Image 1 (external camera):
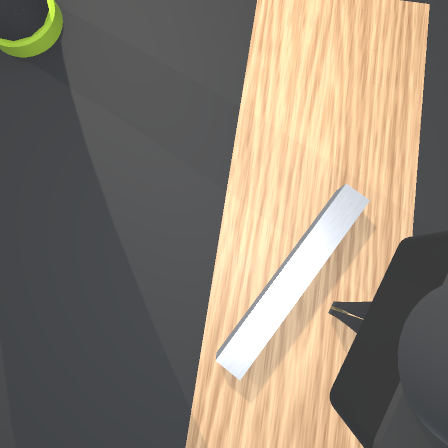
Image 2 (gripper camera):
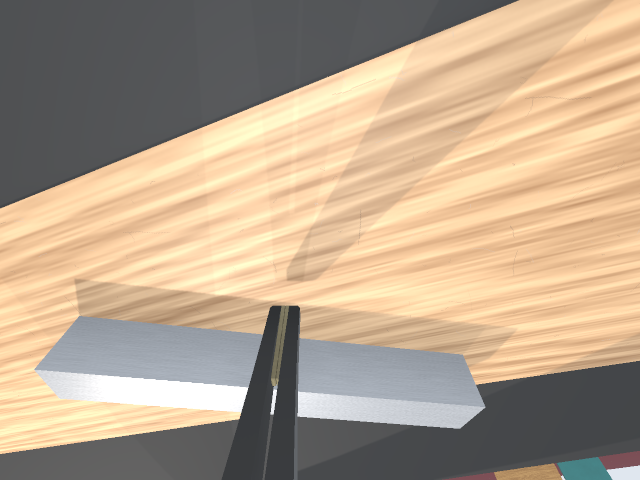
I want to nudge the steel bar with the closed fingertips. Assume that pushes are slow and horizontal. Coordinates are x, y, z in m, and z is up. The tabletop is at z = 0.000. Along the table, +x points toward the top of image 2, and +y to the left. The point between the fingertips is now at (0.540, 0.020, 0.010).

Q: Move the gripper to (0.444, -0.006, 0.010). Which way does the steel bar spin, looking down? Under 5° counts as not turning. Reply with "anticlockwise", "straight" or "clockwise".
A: clockwise
